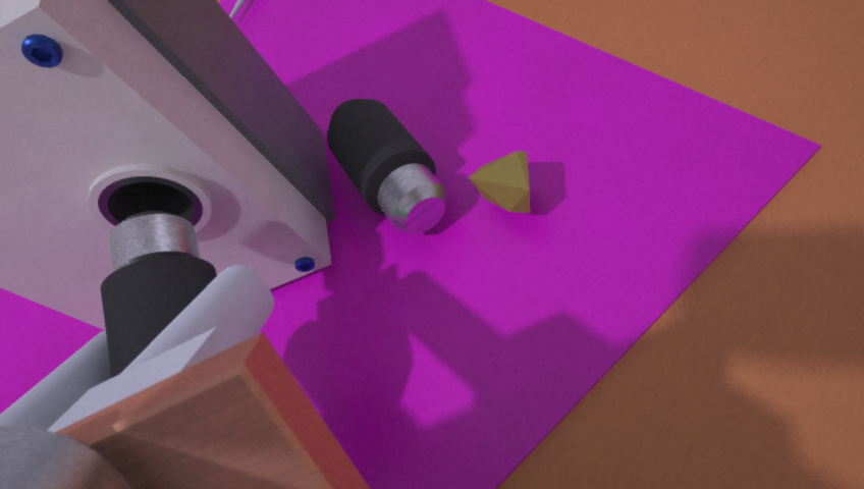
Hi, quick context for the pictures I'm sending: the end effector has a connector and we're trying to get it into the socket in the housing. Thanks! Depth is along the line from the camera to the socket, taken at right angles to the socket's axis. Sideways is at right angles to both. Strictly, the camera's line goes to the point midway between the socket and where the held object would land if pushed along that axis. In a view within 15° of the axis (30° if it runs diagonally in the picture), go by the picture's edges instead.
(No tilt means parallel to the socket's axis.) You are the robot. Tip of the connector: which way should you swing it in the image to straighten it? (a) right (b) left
a
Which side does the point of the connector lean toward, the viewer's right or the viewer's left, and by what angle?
The viewer's left, 12°
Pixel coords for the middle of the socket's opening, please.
[152, 208]
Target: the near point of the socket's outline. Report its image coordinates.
[154, 182]
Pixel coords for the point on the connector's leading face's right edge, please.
[180, 223]
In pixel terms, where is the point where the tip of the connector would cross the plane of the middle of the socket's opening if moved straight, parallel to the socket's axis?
[152, 210]
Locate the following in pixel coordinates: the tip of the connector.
[151, 225]
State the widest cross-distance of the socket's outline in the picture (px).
87
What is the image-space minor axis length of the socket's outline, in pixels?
49
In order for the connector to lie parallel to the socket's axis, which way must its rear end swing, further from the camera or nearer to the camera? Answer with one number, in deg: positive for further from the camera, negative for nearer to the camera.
-5
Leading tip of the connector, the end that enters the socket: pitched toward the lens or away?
Toward the lens
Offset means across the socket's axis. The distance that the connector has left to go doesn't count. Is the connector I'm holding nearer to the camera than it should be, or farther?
It's farther than it should be.
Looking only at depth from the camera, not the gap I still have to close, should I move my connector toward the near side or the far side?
Toward the near side.
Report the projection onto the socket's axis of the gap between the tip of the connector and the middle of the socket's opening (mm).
4.3
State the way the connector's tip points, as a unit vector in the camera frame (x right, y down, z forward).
[-0.35, -0.85, 0.39]
